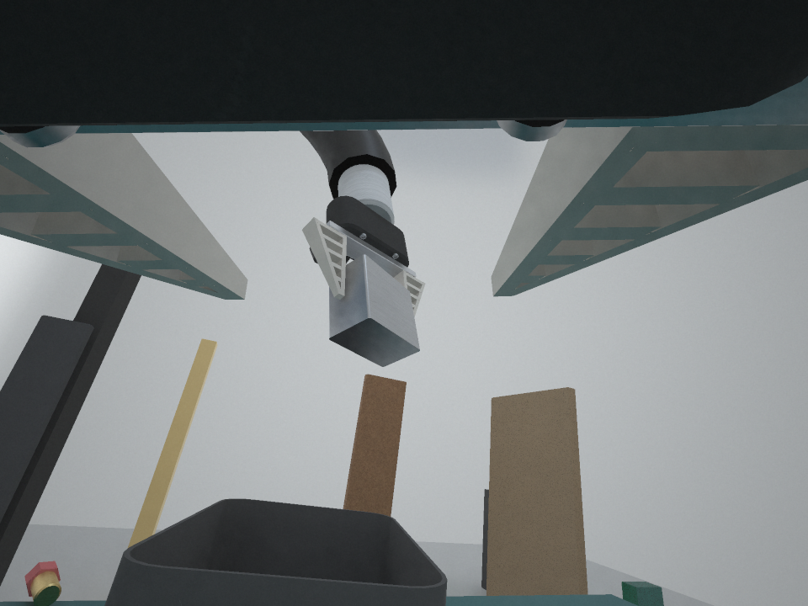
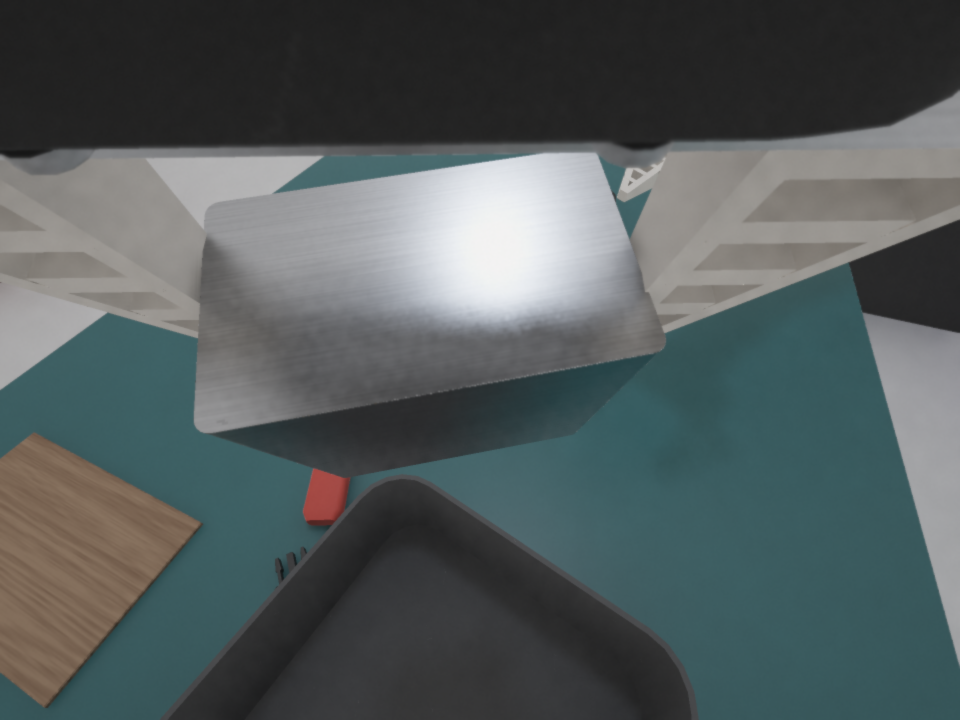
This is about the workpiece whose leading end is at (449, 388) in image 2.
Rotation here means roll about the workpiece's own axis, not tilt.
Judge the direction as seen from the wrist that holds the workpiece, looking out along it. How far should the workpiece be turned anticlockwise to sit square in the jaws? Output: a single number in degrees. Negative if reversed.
-10.0

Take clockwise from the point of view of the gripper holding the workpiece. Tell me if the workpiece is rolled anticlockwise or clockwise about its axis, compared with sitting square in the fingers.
anticlockwise

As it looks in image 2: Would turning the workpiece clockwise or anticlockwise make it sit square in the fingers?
clockwise

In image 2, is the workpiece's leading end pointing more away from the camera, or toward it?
away
